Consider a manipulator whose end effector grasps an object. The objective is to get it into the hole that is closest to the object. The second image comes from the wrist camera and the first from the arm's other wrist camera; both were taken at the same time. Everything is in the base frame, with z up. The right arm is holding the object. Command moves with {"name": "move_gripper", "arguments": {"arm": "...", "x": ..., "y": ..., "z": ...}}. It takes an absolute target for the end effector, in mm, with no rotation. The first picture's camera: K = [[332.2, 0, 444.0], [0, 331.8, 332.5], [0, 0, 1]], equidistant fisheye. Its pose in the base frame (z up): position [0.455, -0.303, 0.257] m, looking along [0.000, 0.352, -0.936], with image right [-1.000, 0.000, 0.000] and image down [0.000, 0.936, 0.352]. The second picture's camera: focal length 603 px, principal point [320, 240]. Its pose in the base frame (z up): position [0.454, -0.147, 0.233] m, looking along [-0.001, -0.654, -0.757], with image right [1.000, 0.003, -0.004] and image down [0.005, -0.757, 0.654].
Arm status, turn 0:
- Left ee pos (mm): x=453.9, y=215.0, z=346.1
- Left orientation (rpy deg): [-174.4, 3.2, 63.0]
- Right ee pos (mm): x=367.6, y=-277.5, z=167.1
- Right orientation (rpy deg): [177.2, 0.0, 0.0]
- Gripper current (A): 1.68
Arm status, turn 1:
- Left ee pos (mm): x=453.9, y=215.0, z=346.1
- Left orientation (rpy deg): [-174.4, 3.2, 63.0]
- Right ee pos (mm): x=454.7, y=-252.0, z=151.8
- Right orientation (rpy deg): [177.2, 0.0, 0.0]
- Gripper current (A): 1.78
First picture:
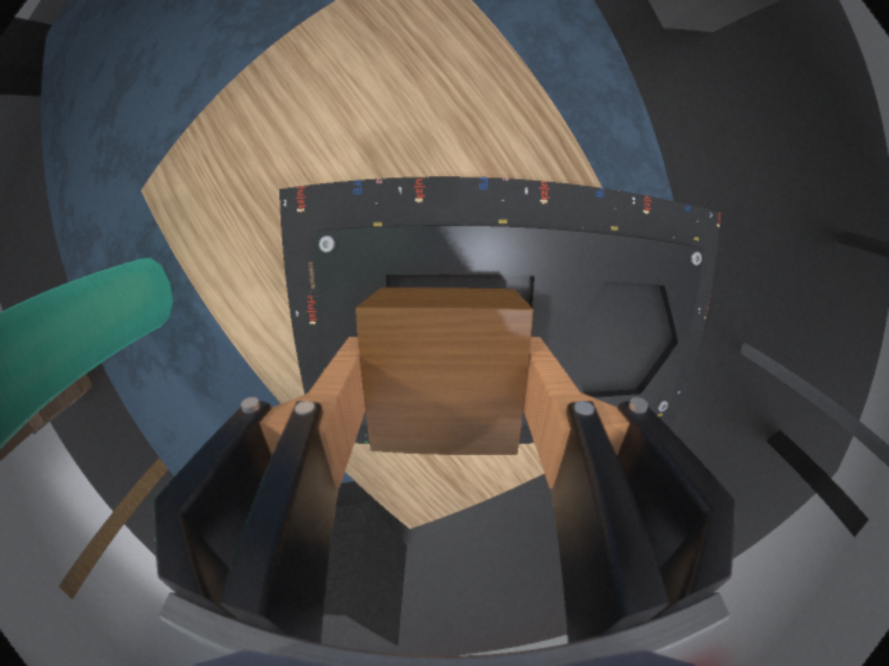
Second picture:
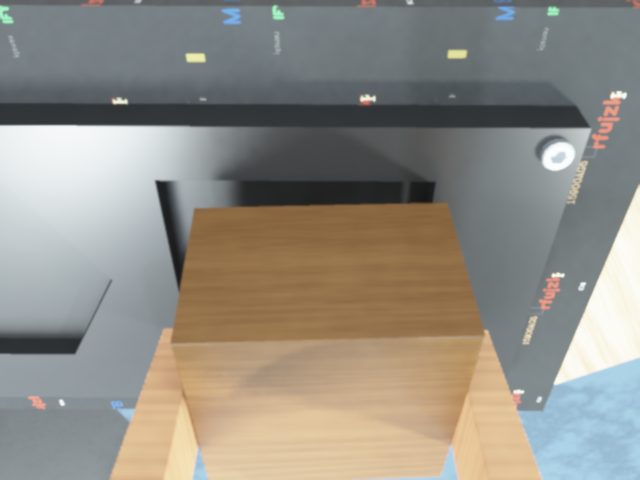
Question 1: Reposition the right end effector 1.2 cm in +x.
{"name": "move_gripper", "arguments": {"arm": "right", "x": 466.7, "y": -252.0, "z": 151.8}}

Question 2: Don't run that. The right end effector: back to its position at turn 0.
{"name": "move_gripper", "arguments": {"arm": "right", "x": 367.6, "y": -277.5, "z": 167.1}}
